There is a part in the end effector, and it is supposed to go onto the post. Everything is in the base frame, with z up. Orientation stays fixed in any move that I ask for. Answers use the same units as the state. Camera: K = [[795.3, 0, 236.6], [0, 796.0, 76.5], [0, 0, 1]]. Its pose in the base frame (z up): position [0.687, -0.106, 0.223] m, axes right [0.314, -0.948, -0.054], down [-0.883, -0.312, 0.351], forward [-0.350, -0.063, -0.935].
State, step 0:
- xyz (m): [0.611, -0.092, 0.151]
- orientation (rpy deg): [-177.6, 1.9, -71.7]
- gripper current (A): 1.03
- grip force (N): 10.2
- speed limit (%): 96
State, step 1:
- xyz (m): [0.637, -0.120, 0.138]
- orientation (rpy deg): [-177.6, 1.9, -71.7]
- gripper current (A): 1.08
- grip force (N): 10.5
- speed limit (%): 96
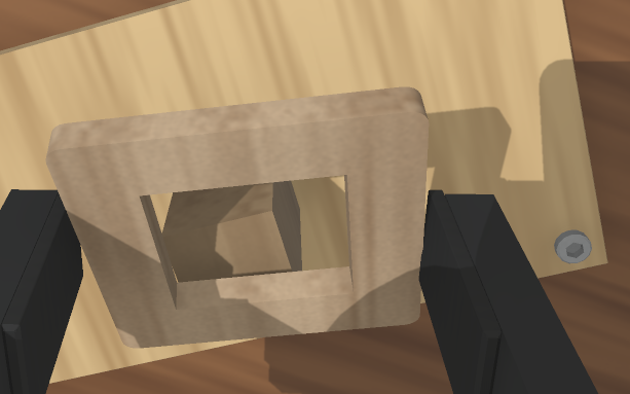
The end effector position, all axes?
[0.637, -0.120, 0.138]

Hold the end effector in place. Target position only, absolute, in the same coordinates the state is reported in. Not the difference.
[0.637, -0.120, 0.138]

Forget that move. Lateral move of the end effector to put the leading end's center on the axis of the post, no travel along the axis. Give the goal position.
[0.624, -0.121, 0.138]

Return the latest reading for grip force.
10.5 N
